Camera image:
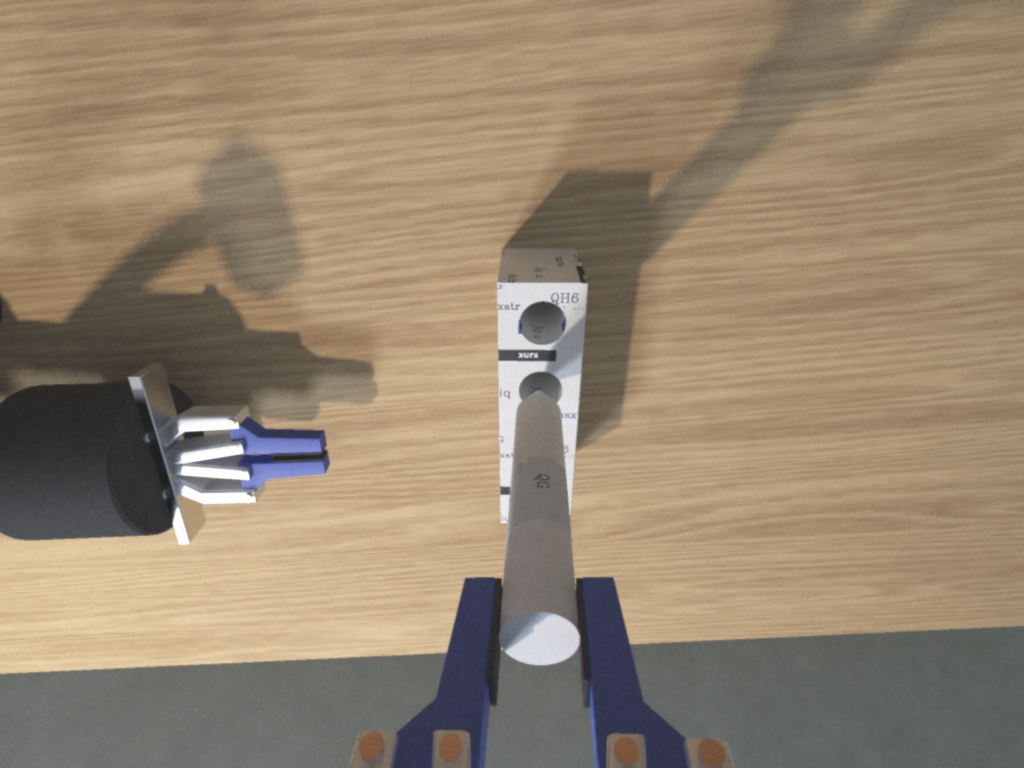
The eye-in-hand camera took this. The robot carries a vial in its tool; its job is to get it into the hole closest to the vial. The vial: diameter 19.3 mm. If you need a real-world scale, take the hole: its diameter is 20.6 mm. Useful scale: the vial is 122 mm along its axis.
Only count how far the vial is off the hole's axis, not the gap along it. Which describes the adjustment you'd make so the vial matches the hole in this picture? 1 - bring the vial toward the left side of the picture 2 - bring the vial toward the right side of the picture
2
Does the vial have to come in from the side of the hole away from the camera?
No
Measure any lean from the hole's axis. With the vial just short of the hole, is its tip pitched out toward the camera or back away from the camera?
Back away from the camera
